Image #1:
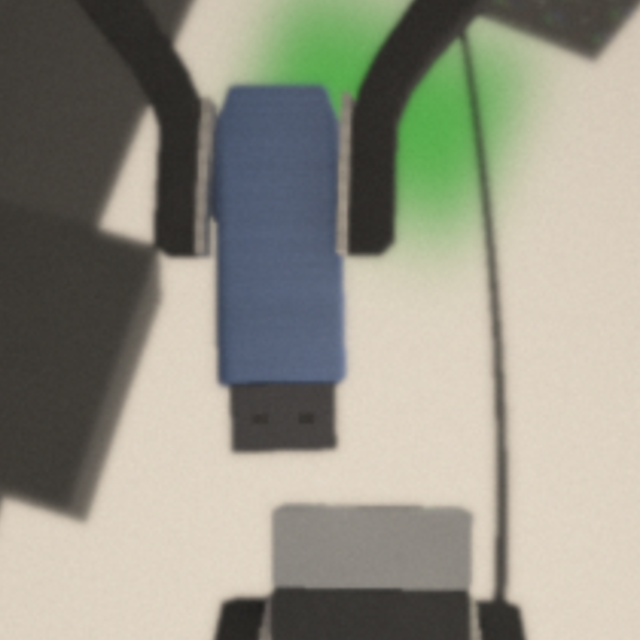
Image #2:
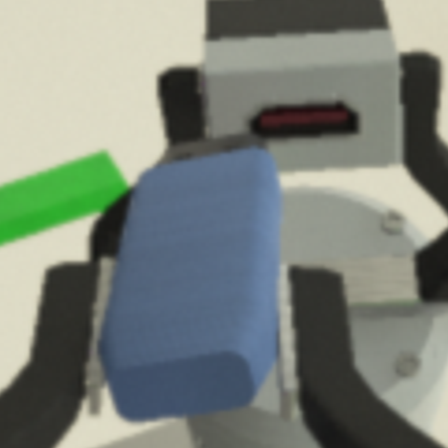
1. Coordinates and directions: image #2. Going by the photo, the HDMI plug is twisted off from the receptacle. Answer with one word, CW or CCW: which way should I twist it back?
CW
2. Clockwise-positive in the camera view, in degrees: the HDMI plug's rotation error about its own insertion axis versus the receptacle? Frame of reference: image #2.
-9°
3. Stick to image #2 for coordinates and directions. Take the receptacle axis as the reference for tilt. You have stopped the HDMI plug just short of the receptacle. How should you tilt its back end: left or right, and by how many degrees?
Right, 3°
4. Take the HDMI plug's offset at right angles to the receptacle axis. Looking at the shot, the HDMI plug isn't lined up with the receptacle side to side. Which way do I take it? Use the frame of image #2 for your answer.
Right
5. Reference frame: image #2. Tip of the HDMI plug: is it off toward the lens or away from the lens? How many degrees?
Away from the lens, 3°
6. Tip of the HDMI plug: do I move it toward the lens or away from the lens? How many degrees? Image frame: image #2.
Toward the lens, 3°
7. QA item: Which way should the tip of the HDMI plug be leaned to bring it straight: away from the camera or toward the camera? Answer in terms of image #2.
The tip should be leaned 3° toward the camera.
